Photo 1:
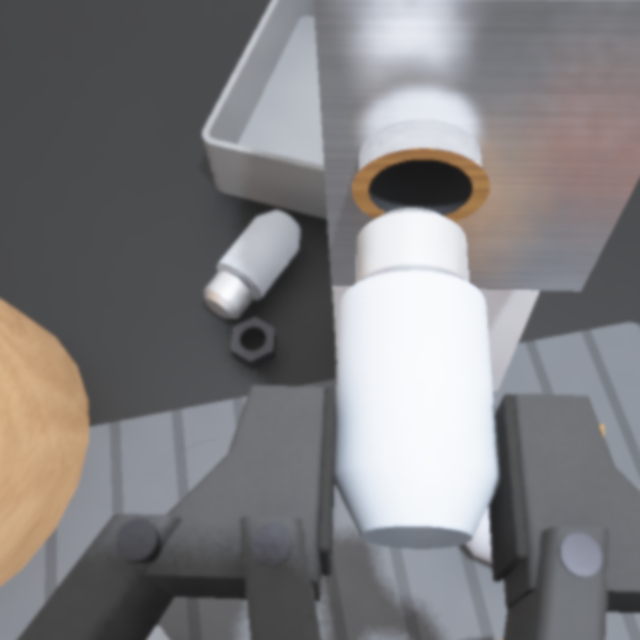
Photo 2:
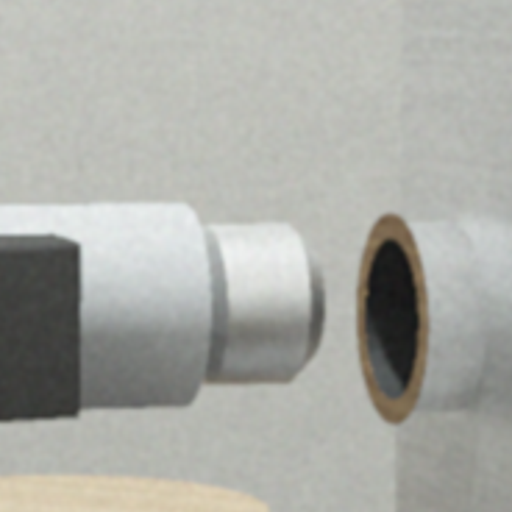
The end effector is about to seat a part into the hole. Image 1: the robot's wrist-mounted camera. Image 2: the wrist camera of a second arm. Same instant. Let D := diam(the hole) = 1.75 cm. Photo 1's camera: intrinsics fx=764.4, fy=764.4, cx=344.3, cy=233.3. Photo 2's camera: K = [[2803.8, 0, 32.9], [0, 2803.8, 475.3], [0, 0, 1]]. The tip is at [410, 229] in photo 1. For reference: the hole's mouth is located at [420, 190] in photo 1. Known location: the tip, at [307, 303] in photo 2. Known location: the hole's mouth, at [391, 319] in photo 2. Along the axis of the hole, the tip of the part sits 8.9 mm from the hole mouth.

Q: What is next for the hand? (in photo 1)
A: Shift the part 1.7 mm right and 1.8 mm to the far side. Then push it straight in.
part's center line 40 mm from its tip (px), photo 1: [415, 485]
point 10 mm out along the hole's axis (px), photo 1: [421, 241]
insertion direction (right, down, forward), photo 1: [0.03, -0.84, 0.54]
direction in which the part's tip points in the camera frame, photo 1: [0.03, -0.84, 0.55]
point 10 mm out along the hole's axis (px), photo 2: [303, 321]
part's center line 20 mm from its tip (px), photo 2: [128, 306]
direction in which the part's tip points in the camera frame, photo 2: [0.98, -0.03, 0.22]
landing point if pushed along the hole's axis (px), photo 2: [385, 301]
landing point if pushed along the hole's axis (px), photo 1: [409, 184]
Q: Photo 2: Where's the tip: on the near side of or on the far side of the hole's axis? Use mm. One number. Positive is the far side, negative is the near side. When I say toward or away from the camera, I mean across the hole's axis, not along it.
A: 1.7
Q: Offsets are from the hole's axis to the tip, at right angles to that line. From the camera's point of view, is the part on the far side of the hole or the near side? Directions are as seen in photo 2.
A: The far side
